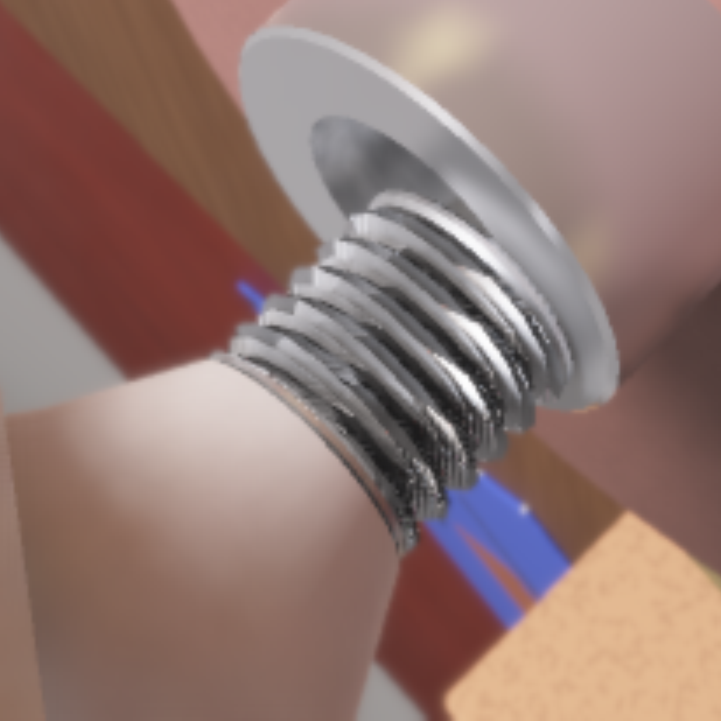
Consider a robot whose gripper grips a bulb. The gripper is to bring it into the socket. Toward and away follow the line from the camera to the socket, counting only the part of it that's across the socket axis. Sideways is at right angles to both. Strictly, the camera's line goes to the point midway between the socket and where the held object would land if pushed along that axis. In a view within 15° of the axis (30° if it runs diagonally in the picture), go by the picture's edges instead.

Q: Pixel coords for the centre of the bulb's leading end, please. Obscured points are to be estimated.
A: (473, 285)

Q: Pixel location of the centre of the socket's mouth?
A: (413, 224)

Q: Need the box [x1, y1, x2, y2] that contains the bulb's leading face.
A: [376, 186, 576, 385]

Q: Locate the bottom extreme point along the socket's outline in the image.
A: (515, 327)

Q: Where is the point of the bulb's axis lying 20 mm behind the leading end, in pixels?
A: (211, 551)

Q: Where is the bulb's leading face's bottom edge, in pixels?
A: (568, 381)

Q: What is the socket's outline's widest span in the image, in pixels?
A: 286

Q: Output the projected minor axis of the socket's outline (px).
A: 100

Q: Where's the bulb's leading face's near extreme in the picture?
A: (509, 252)

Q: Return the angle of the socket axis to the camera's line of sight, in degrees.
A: 69

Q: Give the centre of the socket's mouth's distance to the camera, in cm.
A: 13.6 cm

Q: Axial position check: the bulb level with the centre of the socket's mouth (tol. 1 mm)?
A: Yes

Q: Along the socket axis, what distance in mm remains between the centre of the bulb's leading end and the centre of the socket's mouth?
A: 0.2 mm

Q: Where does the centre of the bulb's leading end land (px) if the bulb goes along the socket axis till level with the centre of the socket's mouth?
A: (475, 283)

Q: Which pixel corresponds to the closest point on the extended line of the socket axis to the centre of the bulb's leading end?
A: (411, 226)
